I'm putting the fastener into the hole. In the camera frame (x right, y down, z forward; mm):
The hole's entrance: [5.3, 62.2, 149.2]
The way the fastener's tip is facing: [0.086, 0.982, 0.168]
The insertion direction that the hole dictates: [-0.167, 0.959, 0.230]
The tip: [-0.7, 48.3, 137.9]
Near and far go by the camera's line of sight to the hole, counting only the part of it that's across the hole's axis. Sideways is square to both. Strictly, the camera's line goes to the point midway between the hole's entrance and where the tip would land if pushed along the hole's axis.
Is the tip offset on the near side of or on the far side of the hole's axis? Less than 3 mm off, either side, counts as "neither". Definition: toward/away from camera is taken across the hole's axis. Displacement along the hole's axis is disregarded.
Near side
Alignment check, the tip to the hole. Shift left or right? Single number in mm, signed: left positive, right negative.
-8
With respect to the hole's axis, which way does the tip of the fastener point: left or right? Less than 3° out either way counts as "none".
Right
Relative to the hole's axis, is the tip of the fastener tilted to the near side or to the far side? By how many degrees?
Near side, 1.9°
